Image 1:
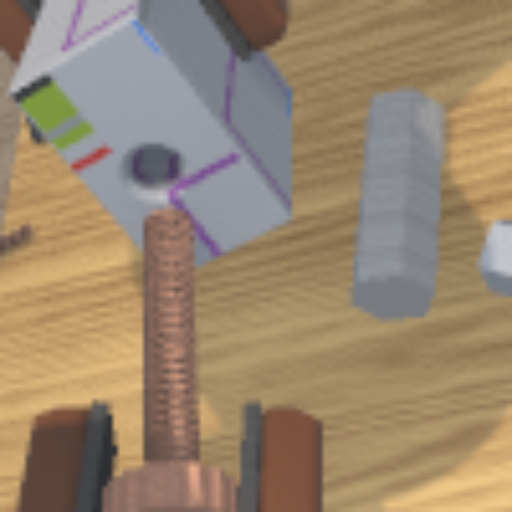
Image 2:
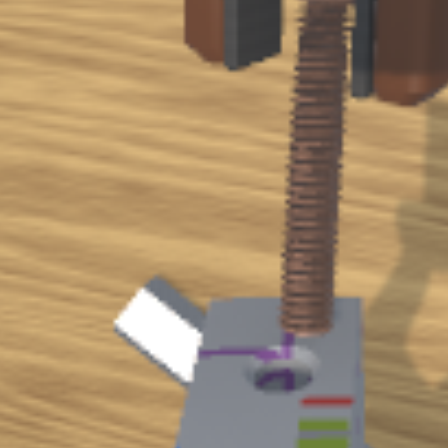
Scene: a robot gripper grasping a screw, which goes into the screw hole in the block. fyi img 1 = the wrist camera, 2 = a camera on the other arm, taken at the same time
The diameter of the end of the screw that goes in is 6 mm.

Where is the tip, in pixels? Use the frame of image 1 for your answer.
x=168, y=222
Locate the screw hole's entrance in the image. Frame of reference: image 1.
x=154, y=173
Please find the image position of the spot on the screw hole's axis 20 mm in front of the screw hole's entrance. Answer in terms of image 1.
x=136, y=280
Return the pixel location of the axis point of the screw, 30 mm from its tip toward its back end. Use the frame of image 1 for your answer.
x=171, y=449
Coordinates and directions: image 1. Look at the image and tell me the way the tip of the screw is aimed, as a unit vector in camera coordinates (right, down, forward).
[-0.07, -0.86, 0.51]
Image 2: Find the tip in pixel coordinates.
x=305, y=327
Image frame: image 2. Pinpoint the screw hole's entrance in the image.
x=282, y=368
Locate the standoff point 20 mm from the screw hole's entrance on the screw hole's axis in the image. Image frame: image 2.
x=268, y=198
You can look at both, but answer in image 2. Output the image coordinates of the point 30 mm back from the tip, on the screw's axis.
x=322, y=47
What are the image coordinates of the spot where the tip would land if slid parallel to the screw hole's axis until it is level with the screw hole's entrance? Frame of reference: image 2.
x=306, y=335
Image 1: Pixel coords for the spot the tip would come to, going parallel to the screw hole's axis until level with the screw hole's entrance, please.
x=169, y=217
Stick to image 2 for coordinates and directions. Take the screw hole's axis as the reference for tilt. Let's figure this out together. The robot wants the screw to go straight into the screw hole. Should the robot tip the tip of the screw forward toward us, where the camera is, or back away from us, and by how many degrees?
Back away from us, 15.1 degrees.
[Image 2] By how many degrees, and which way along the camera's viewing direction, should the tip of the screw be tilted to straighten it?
15.1° away from the camera
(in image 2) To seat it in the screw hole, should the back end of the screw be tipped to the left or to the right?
left
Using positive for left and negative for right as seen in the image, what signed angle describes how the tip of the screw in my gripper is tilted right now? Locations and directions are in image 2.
6.8°
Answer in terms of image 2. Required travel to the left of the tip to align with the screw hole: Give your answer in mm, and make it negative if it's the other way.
3
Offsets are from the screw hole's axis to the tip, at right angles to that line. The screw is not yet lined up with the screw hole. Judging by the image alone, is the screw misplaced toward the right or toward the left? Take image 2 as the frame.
Toward the right
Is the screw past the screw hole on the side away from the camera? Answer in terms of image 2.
Yes
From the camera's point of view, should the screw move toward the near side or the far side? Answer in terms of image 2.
Toward the near side.
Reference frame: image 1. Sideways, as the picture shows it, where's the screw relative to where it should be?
Too far right
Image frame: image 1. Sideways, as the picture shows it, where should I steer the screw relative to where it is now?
Further left
